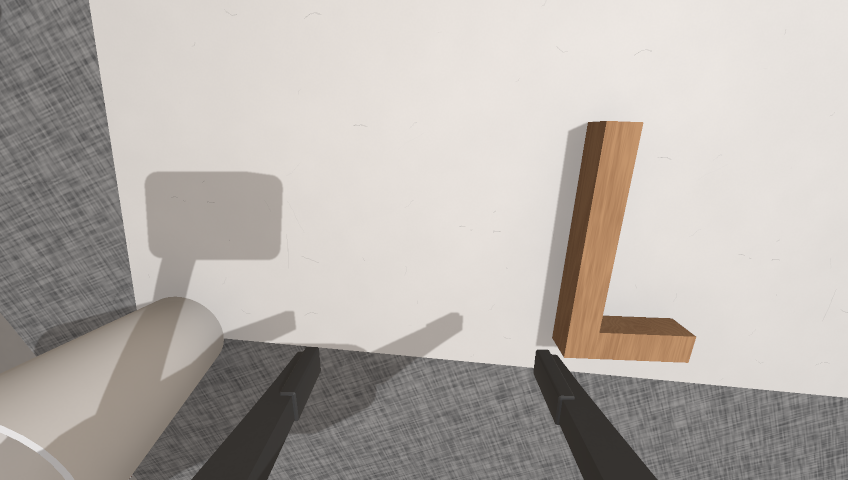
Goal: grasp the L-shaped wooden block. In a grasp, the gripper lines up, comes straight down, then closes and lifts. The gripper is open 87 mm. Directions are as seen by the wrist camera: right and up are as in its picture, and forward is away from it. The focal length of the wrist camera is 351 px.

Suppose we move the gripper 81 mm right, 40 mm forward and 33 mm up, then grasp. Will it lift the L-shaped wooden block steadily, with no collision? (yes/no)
yes
